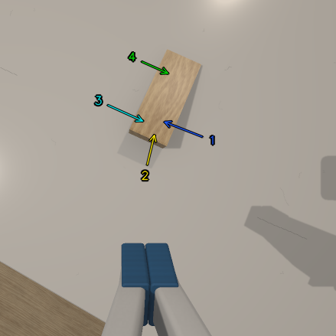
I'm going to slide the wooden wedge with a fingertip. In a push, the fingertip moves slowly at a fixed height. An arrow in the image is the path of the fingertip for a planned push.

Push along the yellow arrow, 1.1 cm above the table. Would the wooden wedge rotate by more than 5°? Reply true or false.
false
